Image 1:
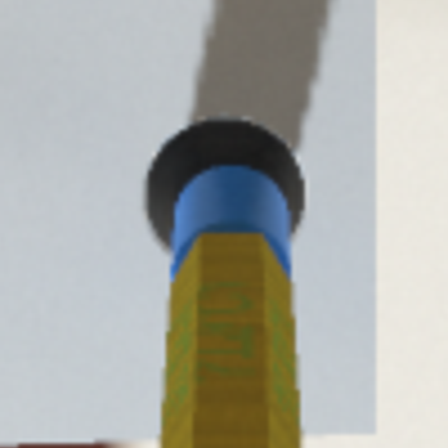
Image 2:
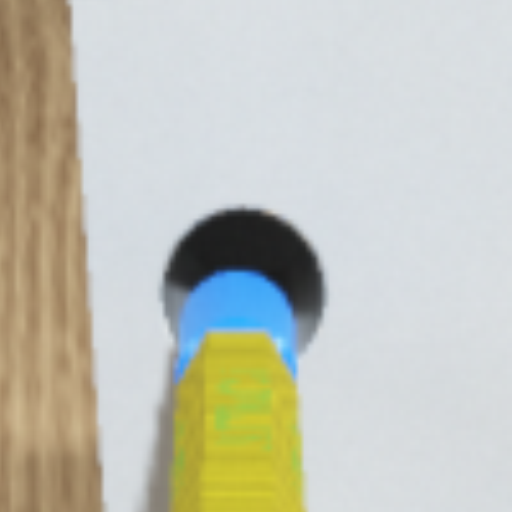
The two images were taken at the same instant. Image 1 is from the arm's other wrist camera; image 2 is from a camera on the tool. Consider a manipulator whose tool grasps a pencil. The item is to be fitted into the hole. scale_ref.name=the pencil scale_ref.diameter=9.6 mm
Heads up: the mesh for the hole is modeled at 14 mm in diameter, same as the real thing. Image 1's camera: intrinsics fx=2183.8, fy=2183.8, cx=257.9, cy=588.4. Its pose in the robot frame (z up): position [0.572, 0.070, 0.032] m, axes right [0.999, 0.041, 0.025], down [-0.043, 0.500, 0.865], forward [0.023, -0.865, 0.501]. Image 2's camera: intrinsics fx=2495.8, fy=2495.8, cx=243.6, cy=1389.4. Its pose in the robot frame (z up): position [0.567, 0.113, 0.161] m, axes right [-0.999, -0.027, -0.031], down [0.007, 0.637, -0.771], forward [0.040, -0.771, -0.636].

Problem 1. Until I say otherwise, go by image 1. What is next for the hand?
It's lined up and straight, so guide it straight in.
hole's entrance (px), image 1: (224, 197)
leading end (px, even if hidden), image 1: (231, 216)
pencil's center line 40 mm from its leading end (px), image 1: (230, 425)
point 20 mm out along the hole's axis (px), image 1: (225, 285)
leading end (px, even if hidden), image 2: (236, 328)
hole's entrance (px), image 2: (243, 297)
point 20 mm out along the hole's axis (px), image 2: (243, 372)
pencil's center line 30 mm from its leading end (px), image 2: (237, 450)
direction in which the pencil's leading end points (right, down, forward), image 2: [0.00, -0.63, 0.77]
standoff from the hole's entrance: 6.3 mm
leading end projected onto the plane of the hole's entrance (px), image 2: (236, 305)
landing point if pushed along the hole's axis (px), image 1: (231, 190)
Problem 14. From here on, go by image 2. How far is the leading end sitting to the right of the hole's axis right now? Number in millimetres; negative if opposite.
-0.5
